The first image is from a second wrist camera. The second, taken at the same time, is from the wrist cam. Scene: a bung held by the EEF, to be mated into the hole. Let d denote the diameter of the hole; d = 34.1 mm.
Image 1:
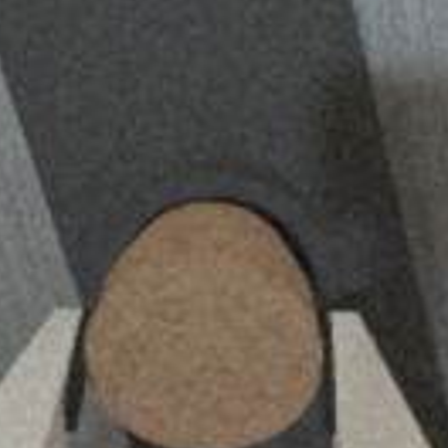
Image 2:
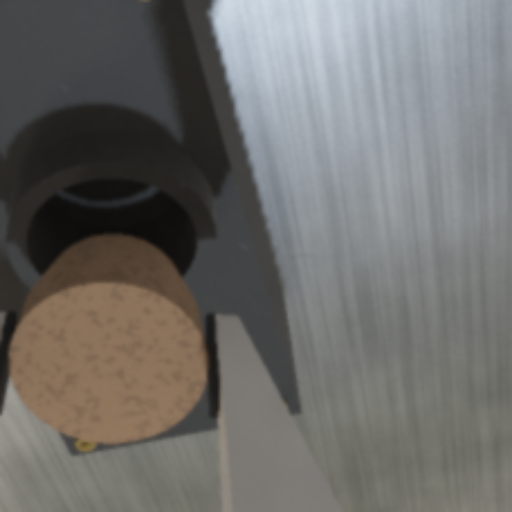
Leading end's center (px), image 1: (210, 273)
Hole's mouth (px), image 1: (215, 290)
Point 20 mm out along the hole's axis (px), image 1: (207, 336)
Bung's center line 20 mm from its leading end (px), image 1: (205, 344)
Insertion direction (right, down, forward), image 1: [0.02, -0.35, 0.93]
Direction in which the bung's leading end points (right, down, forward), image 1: [-0.01, -0.54, 0.84]
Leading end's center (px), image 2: (114, 293)
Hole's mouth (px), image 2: (112, 244)
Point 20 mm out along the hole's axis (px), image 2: (111, 317)
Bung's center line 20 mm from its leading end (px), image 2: (109, 353)
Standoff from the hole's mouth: 8 mm
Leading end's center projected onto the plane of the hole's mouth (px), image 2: (114, 266)
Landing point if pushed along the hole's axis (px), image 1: (213, 257)
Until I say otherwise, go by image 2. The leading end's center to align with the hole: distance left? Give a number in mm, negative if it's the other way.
1
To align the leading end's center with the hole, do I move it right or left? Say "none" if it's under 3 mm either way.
none
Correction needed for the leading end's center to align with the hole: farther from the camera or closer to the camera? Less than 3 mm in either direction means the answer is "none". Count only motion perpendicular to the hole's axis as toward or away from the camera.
Closer
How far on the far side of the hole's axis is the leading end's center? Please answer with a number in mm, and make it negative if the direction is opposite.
6
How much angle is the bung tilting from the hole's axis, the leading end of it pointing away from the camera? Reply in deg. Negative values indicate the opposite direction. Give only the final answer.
12
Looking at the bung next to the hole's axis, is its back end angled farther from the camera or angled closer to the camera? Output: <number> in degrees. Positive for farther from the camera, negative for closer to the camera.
-12
